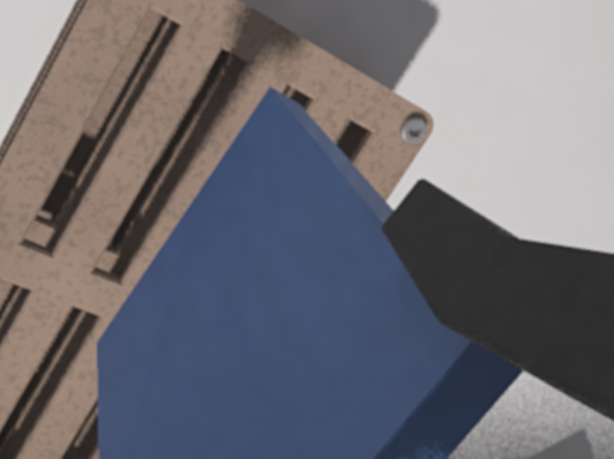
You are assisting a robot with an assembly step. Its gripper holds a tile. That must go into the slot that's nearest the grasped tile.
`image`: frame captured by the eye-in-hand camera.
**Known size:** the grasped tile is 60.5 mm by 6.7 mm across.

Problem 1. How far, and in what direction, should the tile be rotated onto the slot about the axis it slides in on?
2 degrees counterclockwise
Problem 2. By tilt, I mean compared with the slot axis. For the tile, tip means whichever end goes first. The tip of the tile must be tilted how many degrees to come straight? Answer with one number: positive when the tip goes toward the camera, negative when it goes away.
-2°
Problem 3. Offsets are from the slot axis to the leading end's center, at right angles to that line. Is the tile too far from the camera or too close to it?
Too close to the camera, by 1.2 mm.
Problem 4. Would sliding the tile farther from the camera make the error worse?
No
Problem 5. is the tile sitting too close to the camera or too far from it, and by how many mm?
too close to the camera, 1.2 mm
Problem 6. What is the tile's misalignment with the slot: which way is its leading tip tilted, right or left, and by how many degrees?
Right, 2 degrees
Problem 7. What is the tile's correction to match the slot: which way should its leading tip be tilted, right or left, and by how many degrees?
Left, 2 degrees
